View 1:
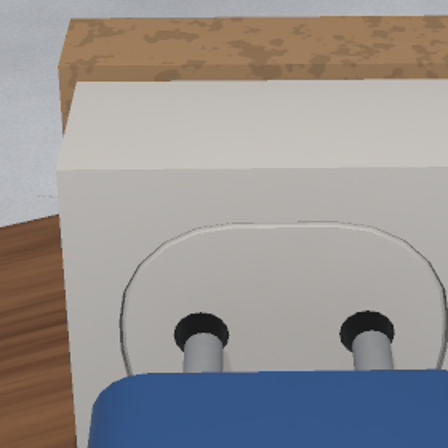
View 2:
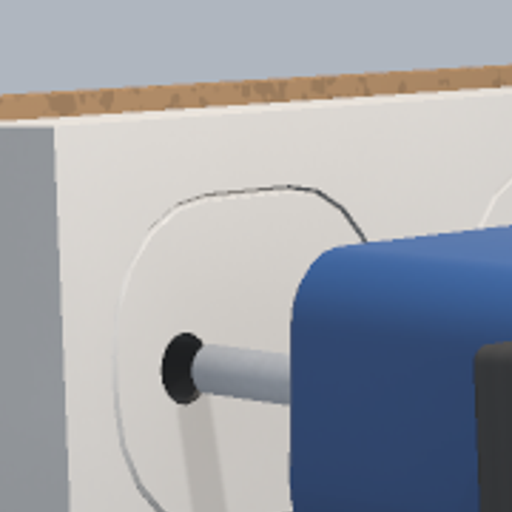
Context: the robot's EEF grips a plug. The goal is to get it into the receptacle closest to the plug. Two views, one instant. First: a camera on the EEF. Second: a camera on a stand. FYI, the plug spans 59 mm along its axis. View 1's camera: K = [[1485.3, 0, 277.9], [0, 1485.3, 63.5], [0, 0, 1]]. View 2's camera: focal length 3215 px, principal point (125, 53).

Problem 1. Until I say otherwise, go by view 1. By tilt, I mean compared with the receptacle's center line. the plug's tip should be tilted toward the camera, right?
no
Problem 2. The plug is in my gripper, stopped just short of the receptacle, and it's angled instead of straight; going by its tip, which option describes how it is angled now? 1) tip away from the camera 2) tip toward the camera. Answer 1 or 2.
2
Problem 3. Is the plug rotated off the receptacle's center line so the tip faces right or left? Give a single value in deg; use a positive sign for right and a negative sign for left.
0
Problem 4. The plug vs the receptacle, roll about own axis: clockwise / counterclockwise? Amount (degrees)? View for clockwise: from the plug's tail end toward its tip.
0°
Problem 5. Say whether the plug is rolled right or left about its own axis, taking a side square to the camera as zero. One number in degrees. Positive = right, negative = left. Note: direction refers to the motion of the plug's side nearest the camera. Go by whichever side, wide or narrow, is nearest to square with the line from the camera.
2
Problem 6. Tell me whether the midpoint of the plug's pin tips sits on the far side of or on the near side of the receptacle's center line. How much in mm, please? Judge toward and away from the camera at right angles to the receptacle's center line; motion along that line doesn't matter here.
0.1 mm to the near side
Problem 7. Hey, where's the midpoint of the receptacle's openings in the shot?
(284, 334)
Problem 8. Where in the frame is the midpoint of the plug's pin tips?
(287, 343)
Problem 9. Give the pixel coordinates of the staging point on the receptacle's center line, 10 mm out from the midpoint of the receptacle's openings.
(286, 389)
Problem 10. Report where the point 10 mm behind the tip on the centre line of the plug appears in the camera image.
(290, 405)
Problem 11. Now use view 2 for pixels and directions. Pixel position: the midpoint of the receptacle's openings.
(256, 357)
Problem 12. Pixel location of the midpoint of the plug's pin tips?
(274, 357)
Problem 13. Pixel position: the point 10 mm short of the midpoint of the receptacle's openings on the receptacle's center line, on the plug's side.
(342, 361)
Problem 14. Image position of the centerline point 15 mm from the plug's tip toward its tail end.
(407, 374)
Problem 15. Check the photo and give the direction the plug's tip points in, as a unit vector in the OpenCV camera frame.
[-0.74, -0.04, 0.68]
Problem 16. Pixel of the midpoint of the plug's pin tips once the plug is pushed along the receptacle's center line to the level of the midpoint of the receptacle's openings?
(258, 356)
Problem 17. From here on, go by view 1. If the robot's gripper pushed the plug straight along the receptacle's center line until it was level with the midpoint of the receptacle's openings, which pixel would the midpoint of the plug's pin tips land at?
(287, 333)
